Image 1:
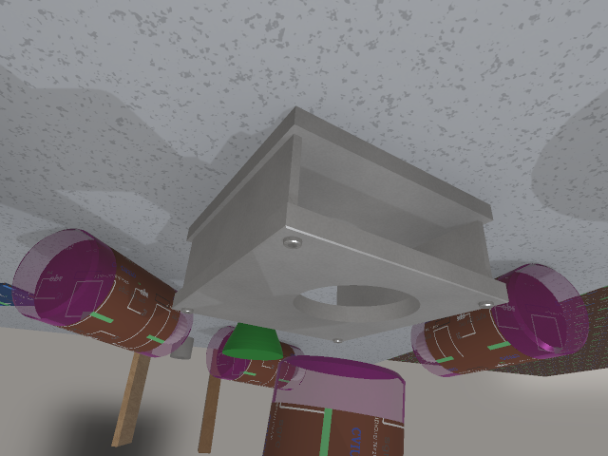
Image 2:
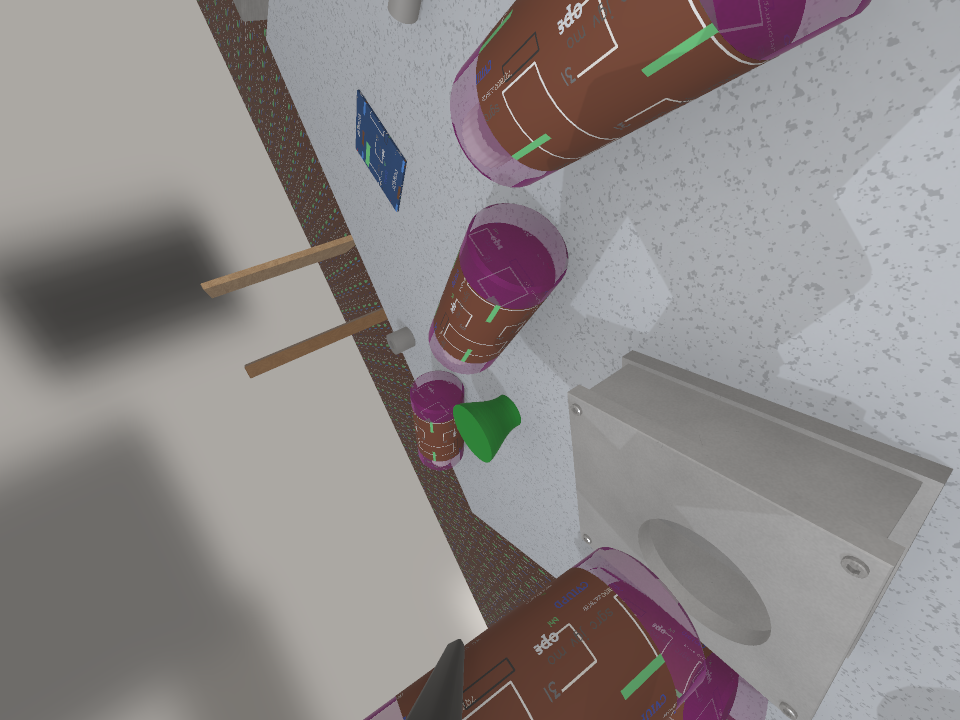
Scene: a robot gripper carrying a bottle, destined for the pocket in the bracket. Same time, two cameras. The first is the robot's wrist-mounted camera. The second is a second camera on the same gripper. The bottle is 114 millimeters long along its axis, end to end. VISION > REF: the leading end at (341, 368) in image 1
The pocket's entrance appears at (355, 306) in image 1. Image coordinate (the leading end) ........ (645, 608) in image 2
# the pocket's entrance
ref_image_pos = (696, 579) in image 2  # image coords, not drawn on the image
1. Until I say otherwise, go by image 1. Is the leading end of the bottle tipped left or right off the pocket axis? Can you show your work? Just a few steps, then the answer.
Leading end at (341, 368)
20 mm back along its center line: (335, 428)
If it were straight, that would be at (340, 428)
The difference has a component of 5.4 px left
At about 2.89 px/mm, that's 5.4 / 2.89 = 1.9 mm
Its rear end leans asin(1.9 / 20) = 5° that way, so its leading end points right
=> Right

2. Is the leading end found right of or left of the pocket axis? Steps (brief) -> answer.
Leading end at (341, 368), pocket at (355, 306)
Gap along the axis ≈ 23.4 mm
Pushed straight in, it lands at (341, 306)
Its miss has a component of 13.6 px left
Scale that way ≈ 2.54 px/mm
Offset = 13.6 / 2.54 = 5.4 mm
=> Left

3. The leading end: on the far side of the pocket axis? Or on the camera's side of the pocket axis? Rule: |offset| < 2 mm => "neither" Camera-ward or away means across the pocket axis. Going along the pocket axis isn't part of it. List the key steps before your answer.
Image 1: leading end at (341, 368), pocket at (355, 306)
Image 2: leading end at (645, 608), pocket at (696, 579)
Let g be the gap along the axis, d the offset away from image 1's camera, and s the offset to the right in image 1
s ≈ -5.3 mm
In image 1 it looks 22.7 mm out along the axis: 0.96 g + 0.29 d = 22.7
In image 2 it looks -5.0 mm across the axis (right is positive): -0.59 d + 0.81 s = -5.0
Solving: g = 23.3 mm, d = 1.2 mm
=> neither
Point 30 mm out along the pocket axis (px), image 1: (355, 387)
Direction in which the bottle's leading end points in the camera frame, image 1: [0.15, -0.88, 0.45]
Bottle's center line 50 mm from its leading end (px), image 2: (529, 709)
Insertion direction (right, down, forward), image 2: [0.80, -0.43, 0.42]
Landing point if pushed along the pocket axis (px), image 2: (685, 565)
